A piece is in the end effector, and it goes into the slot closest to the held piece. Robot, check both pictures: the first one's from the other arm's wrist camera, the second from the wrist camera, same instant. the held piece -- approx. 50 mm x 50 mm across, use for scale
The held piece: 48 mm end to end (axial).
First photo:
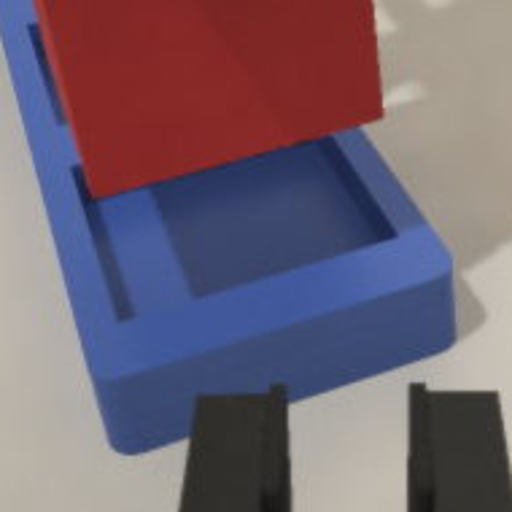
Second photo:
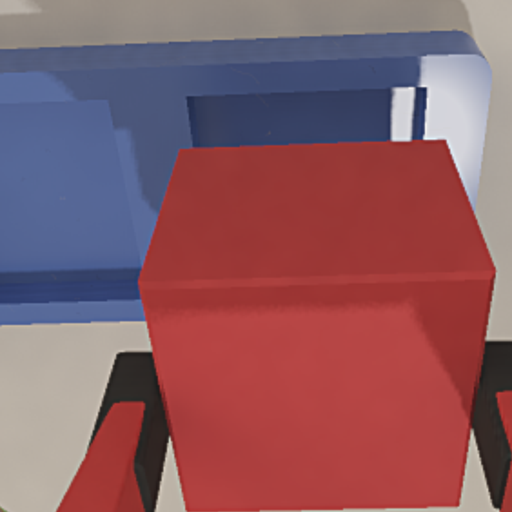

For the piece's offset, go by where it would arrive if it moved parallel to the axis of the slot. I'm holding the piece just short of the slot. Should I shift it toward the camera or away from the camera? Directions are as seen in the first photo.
I should shift it away from the camera.
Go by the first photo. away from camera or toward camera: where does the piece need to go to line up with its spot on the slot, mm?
away from camera, 0.8 mm
